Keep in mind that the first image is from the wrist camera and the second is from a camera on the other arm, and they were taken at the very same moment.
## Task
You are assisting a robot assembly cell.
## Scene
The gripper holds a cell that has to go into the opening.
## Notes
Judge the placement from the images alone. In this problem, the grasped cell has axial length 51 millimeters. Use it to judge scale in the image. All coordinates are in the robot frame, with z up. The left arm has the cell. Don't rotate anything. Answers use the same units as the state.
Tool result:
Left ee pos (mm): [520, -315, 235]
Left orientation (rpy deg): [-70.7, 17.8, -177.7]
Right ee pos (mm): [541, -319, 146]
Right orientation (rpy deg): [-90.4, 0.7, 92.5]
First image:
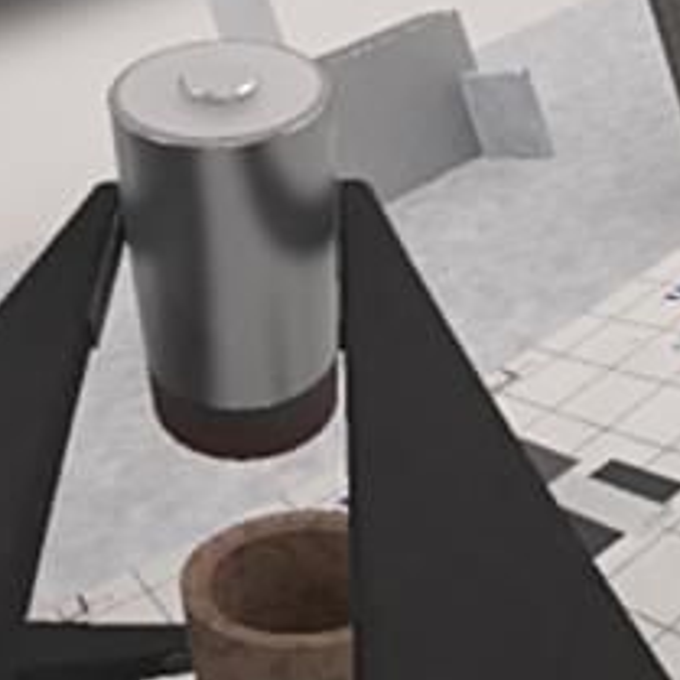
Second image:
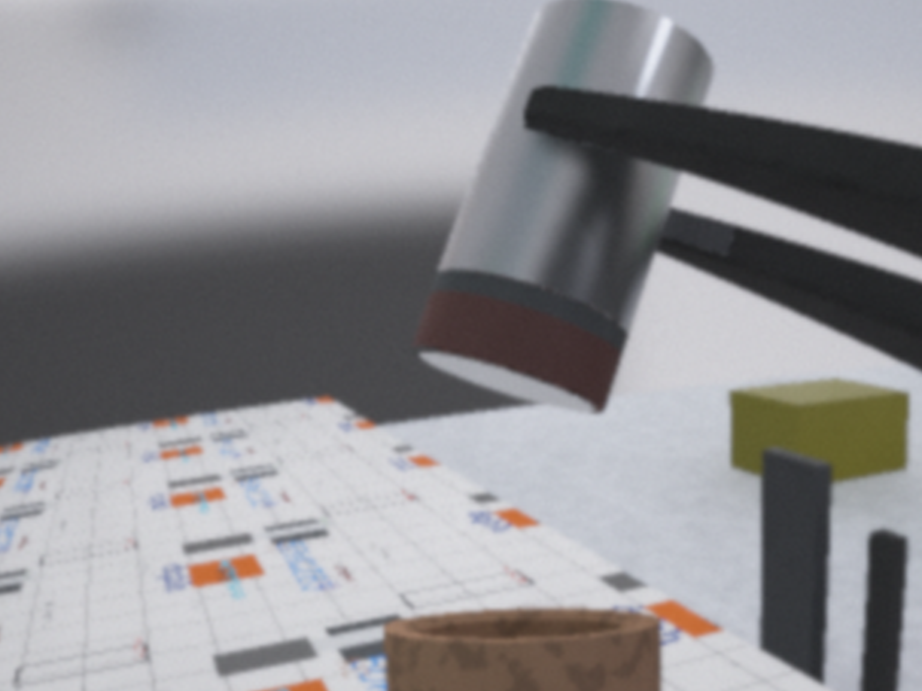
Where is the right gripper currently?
[541, -319, 146]
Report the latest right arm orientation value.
[-90.4, 0.7, 92.5]
